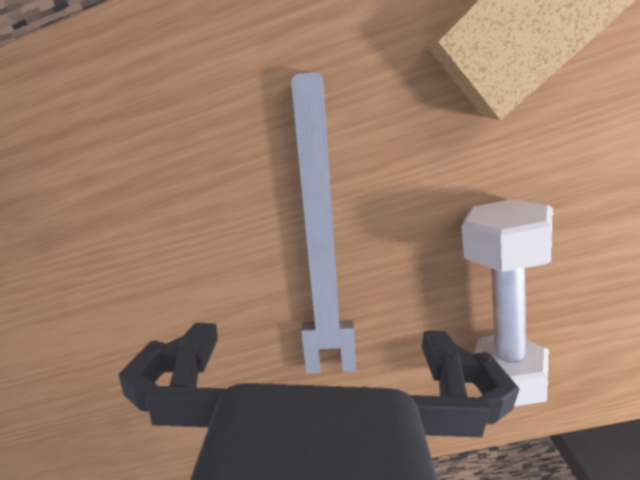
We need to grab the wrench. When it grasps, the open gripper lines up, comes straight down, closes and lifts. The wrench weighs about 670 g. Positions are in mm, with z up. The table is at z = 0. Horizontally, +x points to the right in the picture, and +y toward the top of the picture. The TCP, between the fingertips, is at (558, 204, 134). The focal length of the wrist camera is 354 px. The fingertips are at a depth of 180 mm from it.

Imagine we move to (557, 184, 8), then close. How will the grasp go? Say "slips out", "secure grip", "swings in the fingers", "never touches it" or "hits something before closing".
secure grip

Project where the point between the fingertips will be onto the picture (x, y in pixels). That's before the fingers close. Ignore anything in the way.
(321, 260)

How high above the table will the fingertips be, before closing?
8 mm

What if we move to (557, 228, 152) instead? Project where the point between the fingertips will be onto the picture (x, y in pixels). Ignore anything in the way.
(316, 317)

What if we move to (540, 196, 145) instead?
(282, 363)

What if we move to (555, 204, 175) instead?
(309, 399)

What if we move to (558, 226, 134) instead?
(319, 297)
